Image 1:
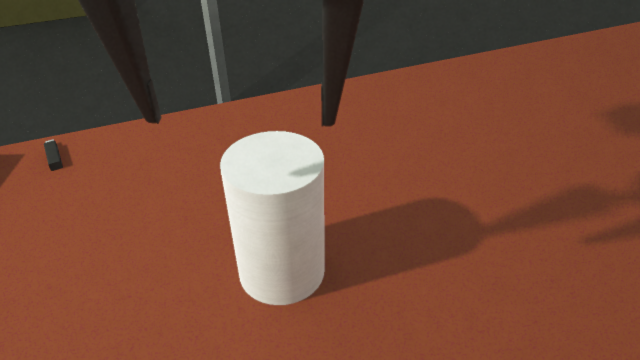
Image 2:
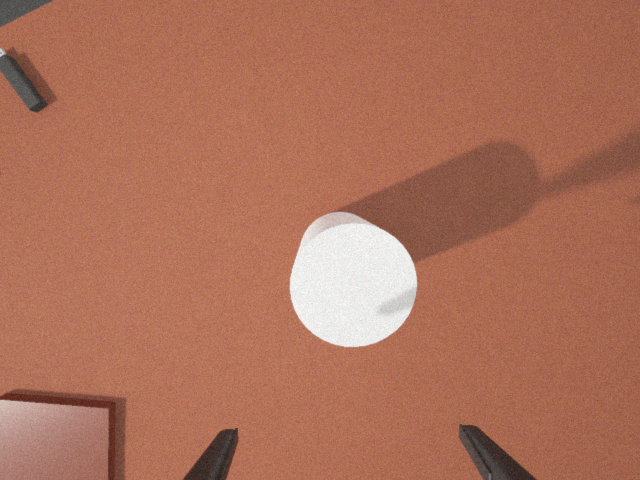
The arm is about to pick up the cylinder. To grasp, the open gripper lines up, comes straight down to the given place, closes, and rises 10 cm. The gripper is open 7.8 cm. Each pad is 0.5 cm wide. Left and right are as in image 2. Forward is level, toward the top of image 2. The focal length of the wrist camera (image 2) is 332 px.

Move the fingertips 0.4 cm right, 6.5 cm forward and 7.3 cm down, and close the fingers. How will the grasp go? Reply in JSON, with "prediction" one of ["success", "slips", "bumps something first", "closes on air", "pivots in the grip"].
{"prediction": "slips"}
